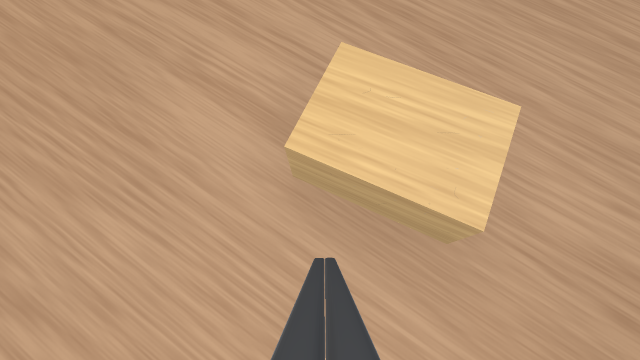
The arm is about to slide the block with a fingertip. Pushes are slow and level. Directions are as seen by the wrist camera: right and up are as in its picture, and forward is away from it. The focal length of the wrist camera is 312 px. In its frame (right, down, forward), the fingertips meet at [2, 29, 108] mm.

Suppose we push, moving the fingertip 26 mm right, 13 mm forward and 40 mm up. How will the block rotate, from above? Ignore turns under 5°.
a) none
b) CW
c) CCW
a

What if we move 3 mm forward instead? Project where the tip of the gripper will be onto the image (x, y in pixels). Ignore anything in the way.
[324, 261]

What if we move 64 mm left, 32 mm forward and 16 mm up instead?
[181, 209]
